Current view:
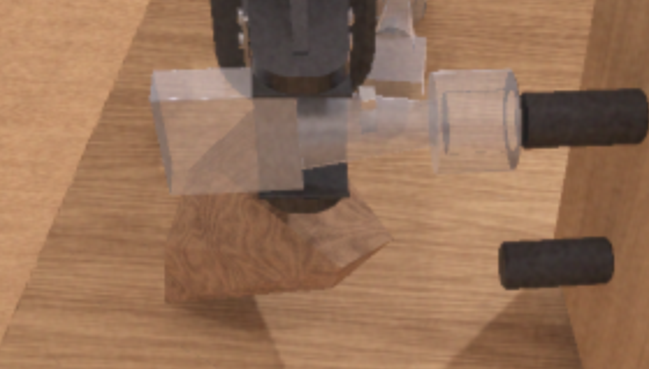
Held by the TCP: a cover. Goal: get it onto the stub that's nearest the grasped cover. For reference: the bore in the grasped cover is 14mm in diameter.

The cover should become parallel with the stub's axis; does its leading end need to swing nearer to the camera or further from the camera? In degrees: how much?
Further, 0.1 deg
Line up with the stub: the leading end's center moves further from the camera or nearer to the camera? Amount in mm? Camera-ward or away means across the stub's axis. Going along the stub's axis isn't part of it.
Can't tell exactly from this view: somewhere between 7.0 mm nearer and 5.0 mm further. A closer look or another angle would help.
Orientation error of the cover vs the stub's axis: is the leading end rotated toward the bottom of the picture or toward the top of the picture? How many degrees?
Up, 0.1 deg
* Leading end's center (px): [511, 120]
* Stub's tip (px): [519, 121]
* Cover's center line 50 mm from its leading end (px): [292, 129]
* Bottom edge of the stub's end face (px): [520, 145]
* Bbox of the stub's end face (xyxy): [514, 96, 524, 145]
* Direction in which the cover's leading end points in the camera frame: [0.99, -0.06, 0.12]
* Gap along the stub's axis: 1.8 mm
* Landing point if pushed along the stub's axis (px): [519, 120]
